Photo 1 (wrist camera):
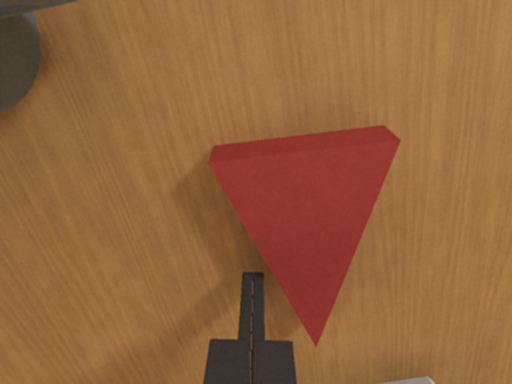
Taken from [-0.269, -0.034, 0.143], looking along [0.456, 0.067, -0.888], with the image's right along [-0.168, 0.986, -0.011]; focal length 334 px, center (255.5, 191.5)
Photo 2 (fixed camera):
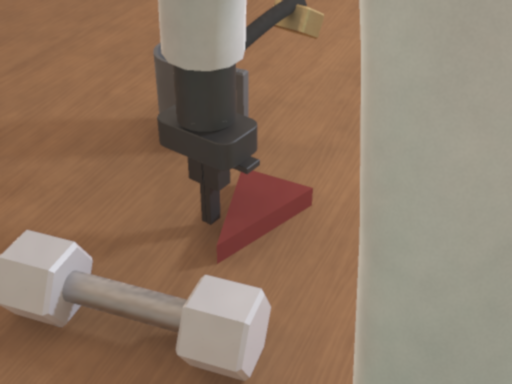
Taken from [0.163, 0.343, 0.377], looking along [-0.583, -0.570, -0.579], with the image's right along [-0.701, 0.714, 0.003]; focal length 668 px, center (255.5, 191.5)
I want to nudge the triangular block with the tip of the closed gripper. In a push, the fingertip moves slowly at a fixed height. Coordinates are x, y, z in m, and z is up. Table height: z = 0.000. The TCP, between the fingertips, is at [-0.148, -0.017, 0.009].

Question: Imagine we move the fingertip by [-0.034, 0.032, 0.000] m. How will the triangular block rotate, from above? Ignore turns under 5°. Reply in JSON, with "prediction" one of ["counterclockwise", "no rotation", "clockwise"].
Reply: {"prediction": "counterclockwise"}

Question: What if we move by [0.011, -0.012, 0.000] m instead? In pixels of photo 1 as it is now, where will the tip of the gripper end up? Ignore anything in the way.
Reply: [226, 293]

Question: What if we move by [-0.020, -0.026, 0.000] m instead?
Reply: [206, 242]
